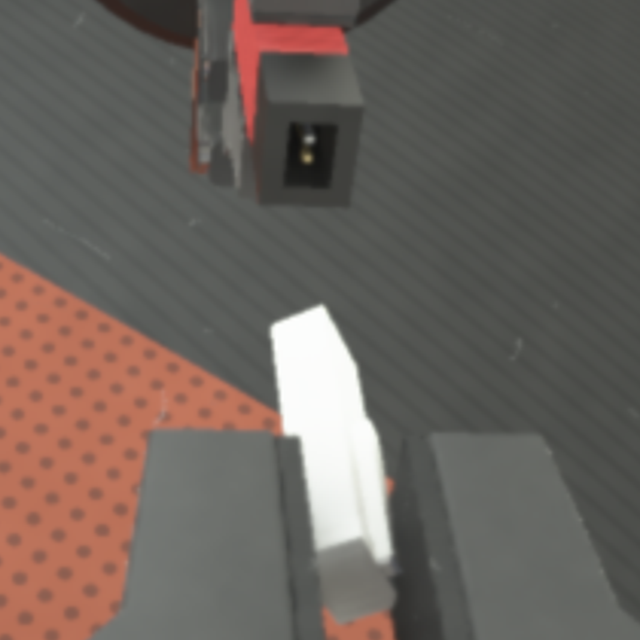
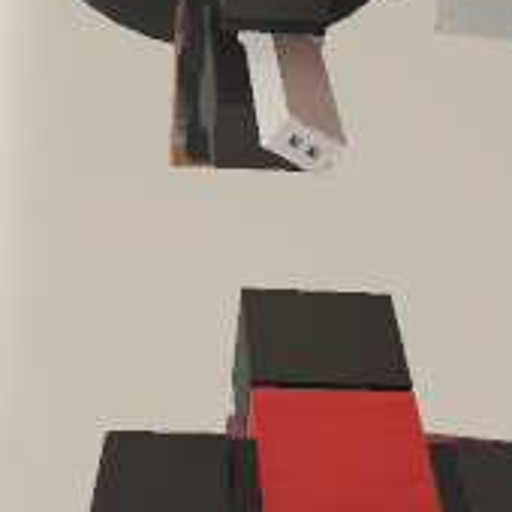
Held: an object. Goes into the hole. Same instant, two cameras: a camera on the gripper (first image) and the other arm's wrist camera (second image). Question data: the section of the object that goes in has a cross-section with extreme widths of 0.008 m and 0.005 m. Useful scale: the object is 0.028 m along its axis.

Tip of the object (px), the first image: (313, 344)
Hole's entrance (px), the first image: (310, 156)
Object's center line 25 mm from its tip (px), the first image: (344, 551)
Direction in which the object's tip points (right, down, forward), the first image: [0.01, -0.71, 0.71]
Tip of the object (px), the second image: (304, 147)
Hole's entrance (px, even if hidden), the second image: (309, 335)
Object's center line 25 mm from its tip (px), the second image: (282, 46)
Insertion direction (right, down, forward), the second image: [-0.01, 0.73, -0.69]
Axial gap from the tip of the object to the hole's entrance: 29.4 mm
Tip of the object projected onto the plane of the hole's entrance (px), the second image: (338, 315)
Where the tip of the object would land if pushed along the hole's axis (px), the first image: (285, 173)

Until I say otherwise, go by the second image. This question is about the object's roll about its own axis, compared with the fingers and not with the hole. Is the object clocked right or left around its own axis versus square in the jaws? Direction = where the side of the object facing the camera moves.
Right

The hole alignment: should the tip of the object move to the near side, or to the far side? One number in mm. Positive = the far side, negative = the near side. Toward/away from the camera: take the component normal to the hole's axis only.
1.9

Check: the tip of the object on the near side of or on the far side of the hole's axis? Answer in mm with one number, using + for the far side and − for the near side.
-1.9

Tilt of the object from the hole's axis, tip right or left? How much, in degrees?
0°

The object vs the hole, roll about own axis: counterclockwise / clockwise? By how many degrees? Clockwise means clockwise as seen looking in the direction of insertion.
Counterclockwise, 29°

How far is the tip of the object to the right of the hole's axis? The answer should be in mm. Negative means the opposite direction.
2.9

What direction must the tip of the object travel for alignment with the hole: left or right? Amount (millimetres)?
Left, 2.9 mm

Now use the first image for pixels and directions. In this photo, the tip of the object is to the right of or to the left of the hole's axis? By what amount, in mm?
Left, 3.1 mm
